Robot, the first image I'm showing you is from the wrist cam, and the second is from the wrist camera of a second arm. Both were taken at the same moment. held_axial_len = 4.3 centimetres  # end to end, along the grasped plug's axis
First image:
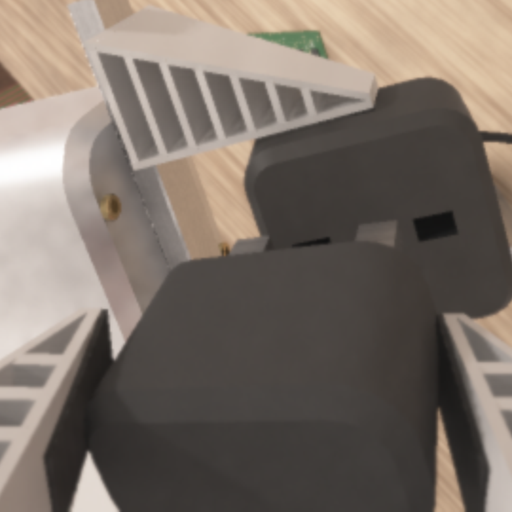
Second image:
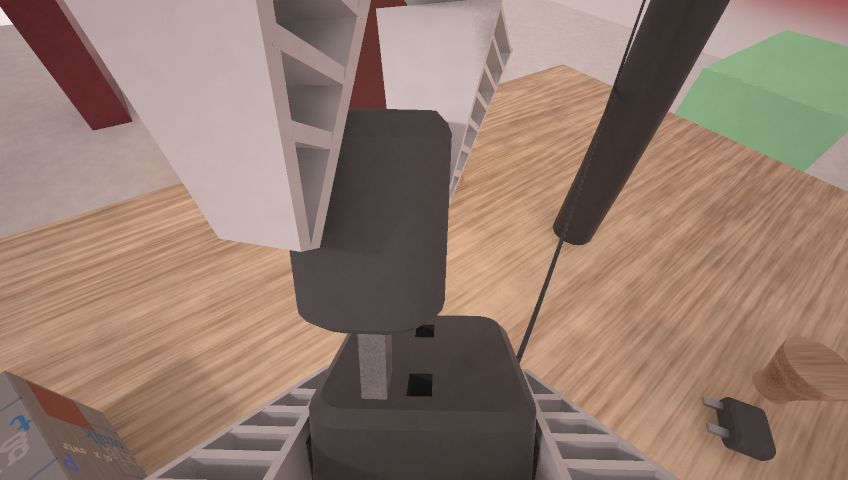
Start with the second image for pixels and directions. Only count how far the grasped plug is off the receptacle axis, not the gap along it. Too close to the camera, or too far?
Too close.

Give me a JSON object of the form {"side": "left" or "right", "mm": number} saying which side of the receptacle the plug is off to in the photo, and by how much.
{"side": "left", "mm": 7.4}

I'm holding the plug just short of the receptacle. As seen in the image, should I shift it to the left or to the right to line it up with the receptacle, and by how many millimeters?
To the right, 7.4 mm

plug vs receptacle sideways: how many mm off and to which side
7.4 mm, left

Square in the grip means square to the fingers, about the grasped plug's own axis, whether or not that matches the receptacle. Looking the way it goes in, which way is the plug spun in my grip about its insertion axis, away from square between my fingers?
Counterclockwise

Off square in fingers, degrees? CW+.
-17°

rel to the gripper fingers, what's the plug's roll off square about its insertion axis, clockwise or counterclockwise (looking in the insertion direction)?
counterclockwise

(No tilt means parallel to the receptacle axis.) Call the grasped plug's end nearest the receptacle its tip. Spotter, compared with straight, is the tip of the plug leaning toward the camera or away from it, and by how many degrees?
Away from the camera, 10°

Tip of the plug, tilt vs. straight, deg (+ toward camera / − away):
-10°

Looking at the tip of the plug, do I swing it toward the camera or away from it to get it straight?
Toward
